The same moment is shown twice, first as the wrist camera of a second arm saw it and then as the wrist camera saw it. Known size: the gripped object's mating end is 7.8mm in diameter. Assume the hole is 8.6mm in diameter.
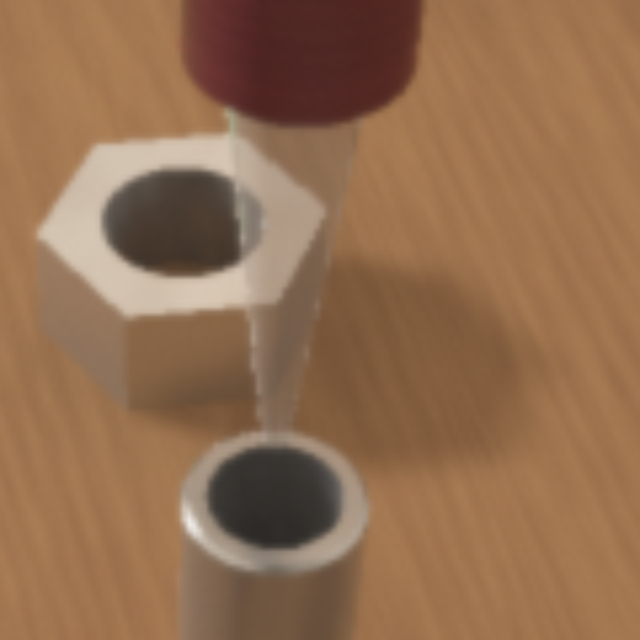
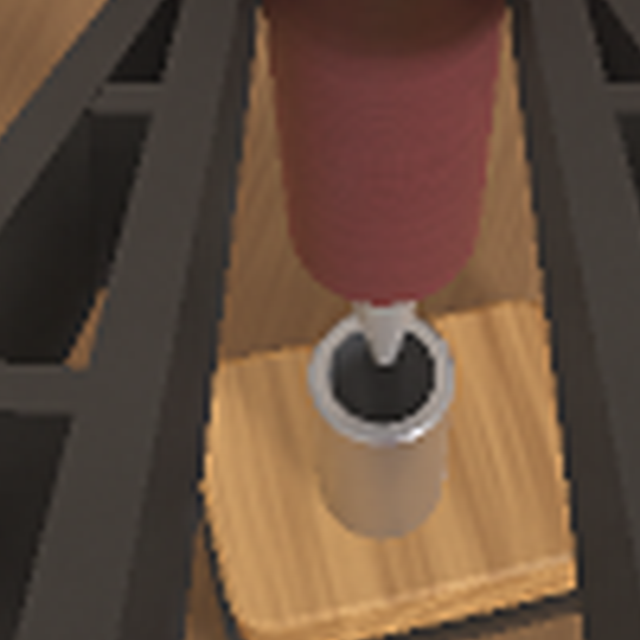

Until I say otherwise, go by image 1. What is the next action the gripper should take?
It's lined up and straight, so guide it straight in.
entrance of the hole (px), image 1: (275, 496)
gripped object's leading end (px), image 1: (274, 438)
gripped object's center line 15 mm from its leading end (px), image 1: (286, 256)
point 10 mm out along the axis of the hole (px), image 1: (282, 384)
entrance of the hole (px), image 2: (381, 373)
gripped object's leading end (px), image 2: (384, 356)
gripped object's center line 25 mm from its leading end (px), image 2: (384, 241)
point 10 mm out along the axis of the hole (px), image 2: (382, 334)
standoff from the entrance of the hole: 5 mm
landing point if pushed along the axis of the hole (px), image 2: (383, 376)
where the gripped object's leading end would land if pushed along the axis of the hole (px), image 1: (271, 495)
